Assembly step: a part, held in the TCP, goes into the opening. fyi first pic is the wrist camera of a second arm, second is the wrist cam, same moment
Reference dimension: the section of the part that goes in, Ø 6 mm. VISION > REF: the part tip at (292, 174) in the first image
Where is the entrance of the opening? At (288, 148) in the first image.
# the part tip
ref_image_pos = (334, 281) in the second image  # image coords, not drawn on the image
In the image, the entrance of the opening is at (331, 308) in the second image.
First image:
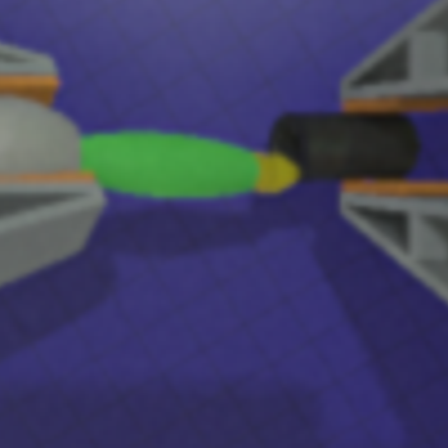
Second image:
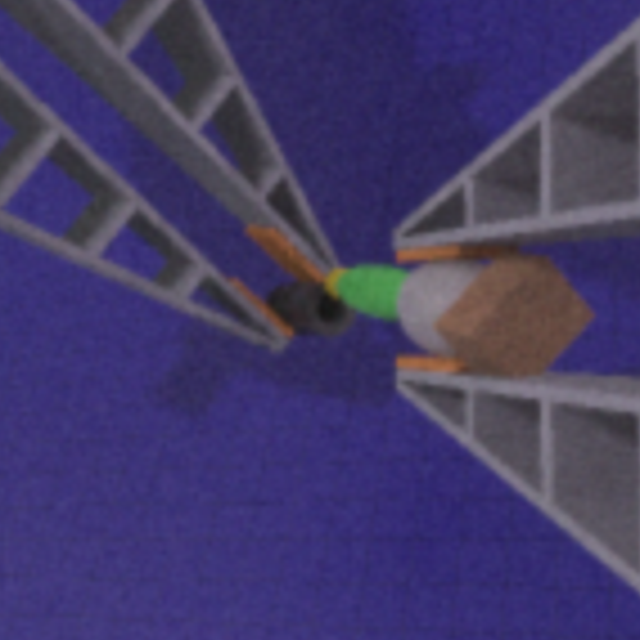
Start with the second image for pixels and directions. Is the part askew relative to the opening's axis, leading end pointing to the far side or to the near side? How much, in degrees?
0°
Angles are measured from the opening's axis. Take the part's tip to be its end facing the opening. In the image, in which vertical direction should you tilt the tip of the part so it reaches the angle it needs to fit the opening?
Down
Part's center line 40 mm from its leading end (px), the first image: (55, 157)
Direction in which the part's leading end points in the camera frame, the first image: [0.90, 0.07, 0.42]
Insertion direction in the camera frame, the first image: [0.87, -0.02, 0.49]
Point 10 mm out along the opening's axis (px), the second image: (352, 308)
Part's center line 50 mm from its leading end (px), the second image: (461, 309)
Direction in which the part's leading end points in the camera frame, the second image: [-0.27, -0.12, 0.95]
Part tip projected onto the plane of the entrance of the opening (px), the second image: (330, 281)
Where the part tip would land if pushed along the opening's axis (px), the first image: (301, 174)
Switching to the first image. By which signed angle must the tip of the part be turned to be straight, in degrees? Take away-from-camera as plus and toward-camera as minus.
+4°
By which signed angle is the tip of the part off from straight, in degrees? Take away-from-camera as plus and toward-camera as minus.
-4°
